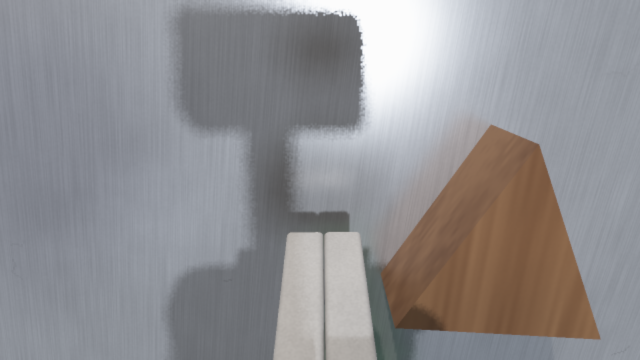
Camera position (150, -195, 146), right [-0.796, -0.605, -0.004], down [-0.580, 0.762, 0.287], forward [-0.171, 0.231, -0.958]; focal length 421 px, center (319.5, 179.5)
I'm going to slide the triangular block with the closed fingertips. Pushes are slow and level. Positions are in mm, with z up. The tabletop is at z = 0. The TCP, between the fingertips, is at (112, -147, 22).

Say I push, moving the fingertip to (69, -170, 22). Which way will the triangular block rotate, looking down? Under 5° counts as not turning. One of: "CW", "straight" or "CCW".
CCW

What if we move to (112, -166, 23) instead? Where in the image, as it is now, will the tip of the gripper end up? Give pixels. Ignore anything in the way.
(361, 208)

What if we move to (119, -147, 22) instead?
(306, 238)
